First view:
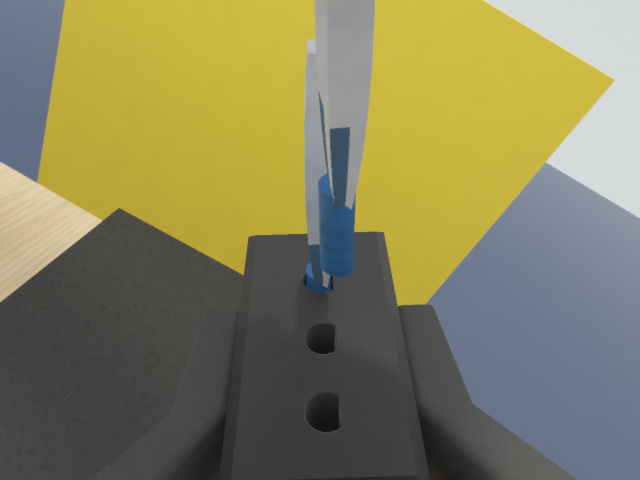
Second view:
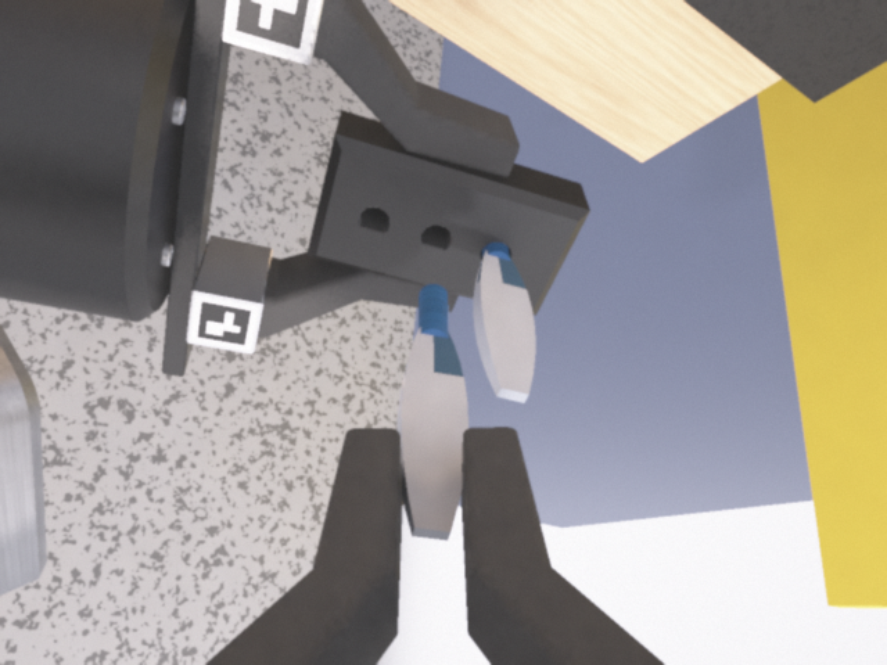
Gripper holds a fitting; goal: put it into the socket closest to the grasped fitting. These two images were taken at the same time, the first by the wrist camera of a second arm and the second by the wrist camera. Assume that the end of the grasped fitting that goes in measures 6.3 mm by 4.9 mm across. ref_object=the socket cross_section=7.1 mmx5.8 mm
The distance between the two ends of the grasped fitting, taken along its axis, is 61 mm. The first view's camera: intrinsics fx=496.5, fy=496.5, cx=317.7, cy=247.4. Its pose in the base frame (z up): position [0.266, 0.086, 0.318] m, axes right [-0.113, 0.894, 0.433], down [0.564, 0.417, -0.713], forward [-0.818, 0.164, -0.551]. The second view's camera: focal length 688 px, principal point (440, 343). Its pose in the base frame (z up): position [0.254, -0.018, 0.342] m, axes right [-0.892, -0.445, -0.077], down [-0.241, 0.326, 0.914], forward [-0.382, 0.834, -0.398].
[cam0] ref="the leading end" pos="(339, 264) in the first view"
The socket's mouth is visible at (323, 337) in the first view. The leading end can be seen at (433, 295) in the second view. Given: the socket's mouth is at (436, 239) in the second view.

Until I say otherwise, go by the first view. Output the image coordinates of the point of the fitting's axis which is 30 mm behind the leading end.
(341, 86)

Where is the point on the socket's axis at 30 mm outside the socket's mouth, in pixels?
(320, 210)

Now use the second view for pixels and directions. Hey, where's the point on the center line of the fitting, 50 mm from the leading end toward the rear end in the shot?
(431, 476)

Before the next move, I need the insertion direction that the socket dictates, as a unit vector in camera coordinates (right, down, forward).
[0.00, -0.64, 0.77]

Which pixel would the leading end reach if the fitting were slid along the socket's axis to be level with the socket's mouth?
(433, 249)

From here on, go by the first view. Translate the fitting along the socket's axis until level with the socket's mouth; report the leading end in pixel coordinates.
(338, 335)

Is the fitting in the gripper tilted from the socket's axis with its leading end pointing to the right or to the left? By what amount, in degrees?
0°

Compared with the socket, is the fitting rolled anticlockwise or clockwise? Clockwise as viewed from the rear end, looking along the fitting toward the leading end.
Anticlockwise

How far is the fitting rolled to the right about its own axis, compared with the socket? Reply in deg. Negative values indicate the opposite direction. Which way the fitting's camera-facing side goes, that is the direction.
5

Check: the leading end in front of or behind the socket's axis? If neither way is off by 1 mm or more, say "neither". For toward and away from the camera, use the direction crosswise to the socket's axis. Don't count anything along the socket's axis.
neither

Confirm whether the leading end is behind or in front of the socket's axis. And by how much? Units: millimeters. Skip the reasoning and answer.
Behind, 0.4 mm
